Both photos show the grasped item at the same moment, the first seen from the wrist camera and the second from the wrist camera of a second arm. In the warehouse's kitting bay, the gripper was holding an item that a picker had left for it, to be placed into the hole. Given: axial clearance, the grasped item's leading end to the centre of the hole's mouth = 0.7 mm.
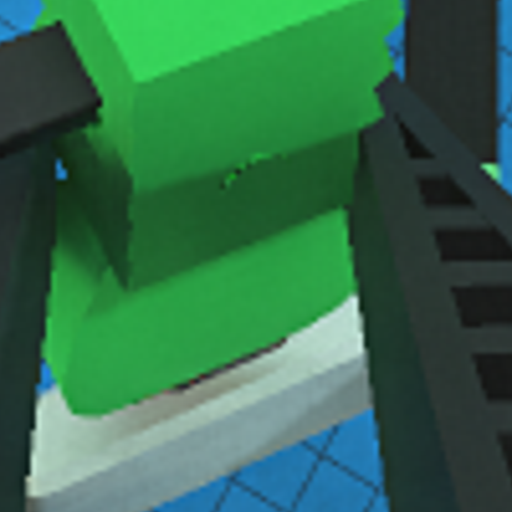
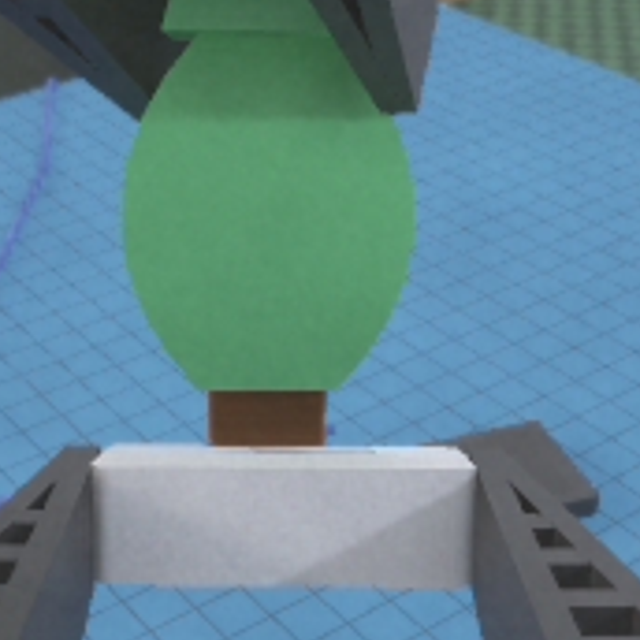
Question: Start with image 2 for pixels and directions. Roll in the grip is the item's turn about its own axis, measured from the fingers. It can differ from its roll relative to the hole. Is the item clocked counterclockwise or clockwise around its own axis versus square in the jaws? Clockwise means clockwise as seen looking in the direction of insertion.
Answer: counterclockwise
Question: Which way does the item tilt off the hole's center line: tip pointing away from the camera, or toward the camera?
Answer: away
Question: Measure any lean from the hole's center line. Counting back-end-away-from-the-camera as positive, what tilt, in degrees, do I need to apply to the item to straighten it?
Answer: 7 degrees
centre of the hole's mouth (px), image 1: [223, 356]
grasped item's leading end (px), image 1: [179, 375]
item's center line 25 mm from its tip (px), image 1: [188, 275]
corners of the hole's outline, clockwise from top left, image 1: [154, 371], [278, 317], [292, 342], [167, 397]
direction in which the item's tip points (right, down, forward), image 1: [-0.04, 0.59, 0.81]
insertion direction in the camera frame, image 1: [0.01, 0.67, 0.74]
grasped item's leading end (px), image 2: [267, 444]
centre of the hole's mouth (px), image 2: [312, 450]
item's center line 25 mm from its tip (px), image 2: [268, 243]
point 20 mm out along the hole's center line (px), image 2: [313, 289]
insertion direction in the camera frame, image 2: [-0.01, 1.00, 0.09]
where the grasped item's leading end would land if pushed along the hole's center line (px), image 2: [267, 450]
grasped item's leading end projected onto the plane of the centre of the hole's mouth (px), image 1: [180, 378]
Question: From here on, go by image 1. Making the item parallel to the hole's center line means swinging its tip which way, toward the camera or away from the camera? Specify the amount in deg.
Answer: toward, 6°
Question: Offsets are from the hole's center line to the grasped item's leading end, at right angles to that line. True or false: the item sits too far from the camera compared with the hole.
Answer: False
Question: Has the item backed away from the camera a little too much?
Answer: No
